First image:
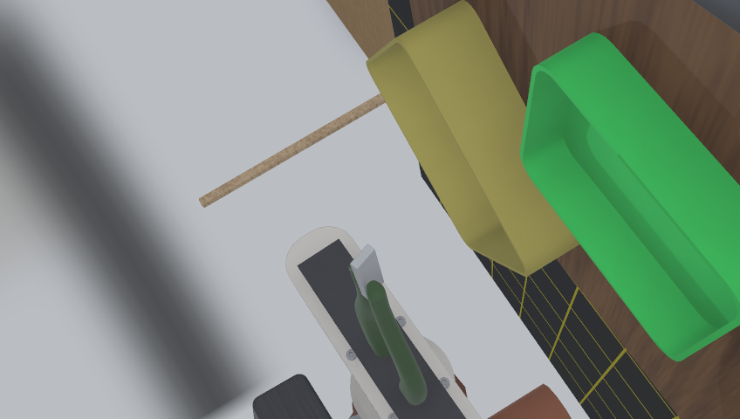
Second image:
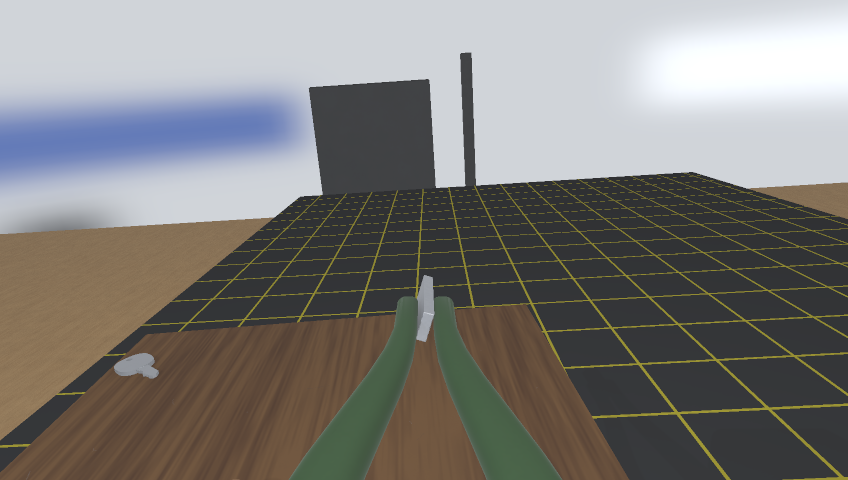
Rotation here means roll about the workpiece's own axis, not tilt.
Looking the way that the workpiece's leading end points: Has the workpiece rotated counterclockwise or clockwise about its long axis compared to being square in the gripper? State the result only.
Clockwise

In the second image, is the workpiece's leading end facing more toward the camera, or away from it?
Away

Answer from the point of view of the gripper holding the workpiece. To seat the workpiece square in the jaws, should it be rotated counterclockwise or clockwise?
Counterclockwise

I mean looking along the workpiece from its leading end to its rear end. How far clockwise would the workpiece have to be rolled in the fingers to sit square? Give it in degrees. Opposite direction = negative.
16.1
